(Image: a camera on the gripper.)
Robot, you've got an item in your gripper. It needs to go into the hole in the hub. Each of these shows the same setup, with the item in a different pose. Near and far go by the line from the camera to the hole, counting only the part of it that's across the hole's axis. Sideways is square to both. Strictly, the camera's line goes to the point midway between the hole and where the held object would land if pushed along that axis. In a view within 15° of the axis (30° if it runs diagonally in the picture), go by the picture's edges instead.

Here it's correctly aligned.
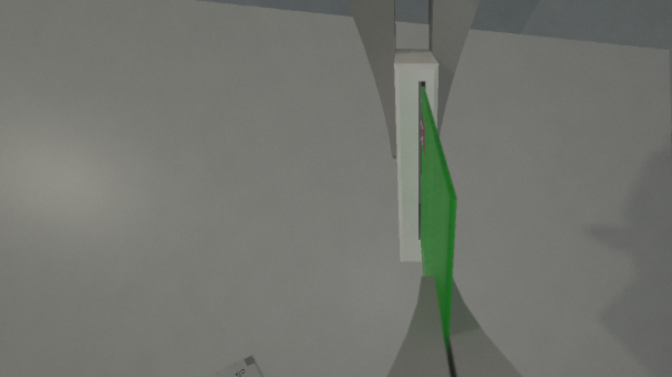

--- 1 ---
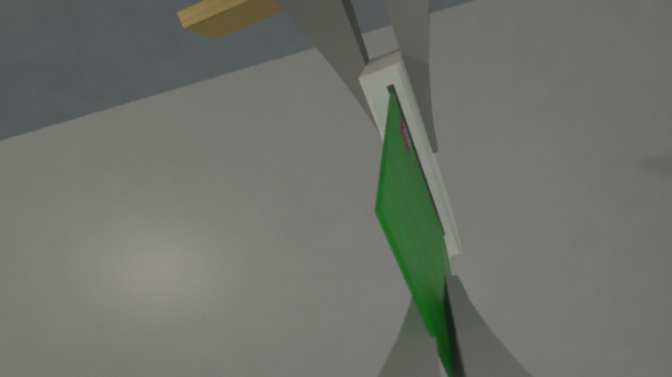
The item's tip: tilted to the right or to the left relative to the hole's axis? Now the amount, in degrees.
0 deg

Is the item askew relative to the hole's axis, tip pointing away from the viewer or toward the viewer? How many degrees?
0 deg

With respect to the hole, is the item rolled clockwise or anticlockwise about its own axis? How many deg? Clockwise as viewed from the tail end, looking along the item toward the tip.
0 deg

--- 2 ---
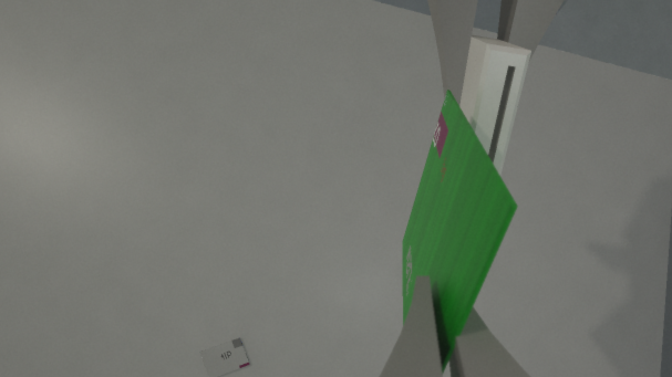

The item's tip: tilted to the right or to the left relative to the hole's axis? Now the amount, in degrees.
0 deg

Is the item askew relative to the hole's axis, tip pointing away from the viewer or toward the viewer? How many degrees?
0 deg

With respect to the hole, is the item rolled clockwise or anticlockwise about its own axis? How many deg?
Clockwise, 8 deg

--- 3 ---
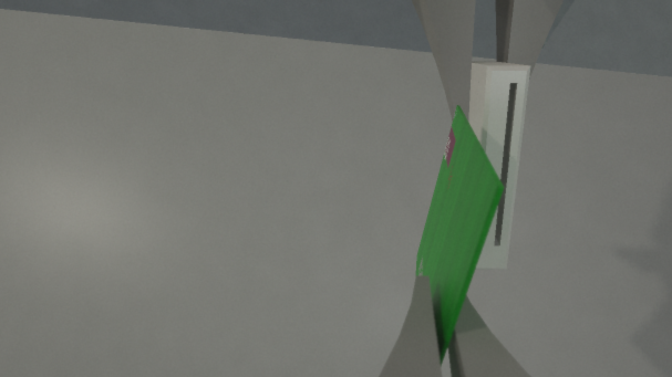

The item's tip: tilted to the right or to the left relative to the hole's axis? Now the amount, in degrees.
Right, 3 deg

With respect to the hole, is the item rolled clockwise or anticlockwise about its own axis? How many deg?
Clockwise, 14 deg

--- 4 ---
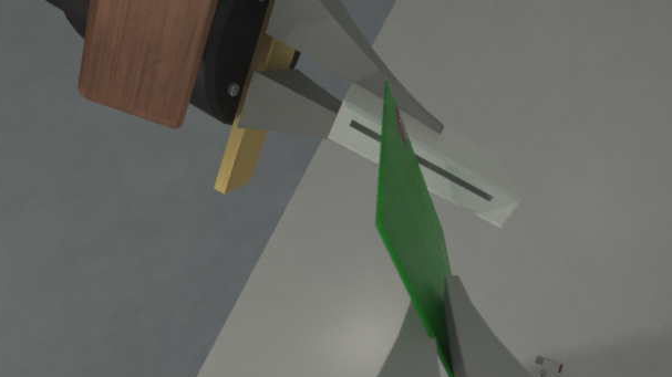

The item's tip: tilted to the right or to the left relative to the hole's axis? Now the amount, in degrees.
0 deg

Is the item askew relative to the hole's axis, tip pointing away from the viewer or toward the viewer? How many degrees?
Toward, 2 deg

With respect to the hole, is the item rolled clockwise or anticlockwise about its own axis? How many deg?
Clockwise, 41 deg

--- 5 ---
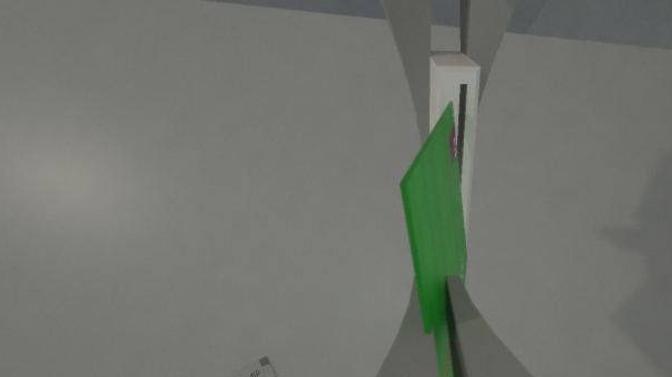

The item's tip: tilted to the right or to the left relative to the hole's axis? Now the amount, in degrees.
Right, 8 deg

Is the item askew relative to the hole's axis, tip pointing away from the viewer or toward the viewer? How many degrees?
Away, 7 deg

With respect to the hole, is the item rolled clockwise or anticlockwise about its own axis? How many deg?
Anticlockwise, 8 deg

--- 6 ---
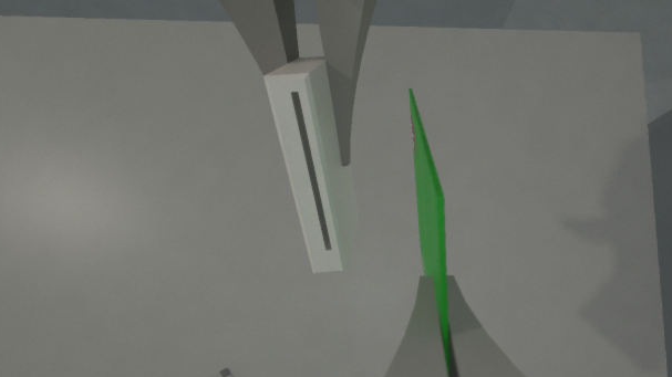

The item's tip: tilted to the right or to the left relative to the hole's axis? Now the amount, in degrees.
Left, 1 deg

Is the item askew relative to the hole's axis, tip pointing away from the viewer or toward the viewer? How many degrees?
Away, 1 deg

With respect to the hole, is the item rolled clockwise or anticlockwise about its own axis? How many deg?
0 deg
